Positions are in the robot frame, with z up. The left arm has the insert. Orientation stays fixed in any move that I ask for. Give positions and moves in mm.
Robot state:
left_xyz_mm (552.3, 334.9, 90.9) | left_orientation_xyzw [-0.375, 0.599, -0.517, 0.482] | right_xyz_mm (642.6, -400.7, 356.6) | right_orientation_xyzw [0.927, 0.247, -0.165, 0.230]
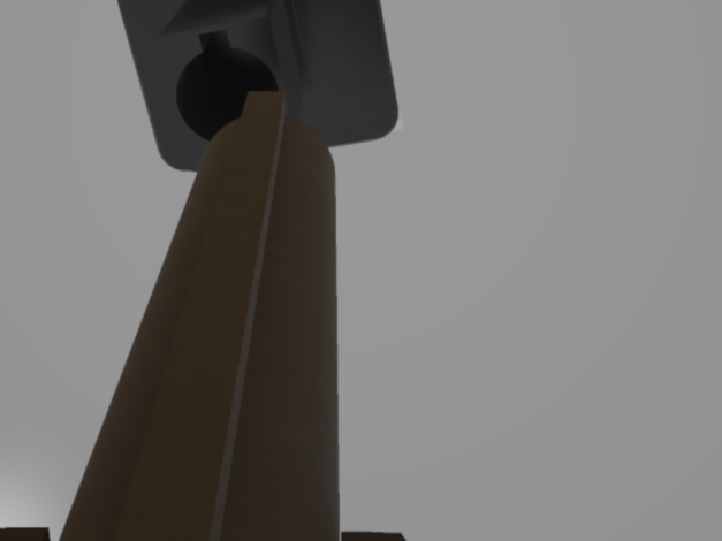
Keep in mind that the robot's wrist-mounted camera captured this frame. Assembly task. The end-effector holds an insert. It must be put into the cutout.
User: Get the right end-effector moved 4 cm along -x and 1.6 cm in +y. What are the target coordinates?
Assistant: (602.6, -384.7, 356.6)
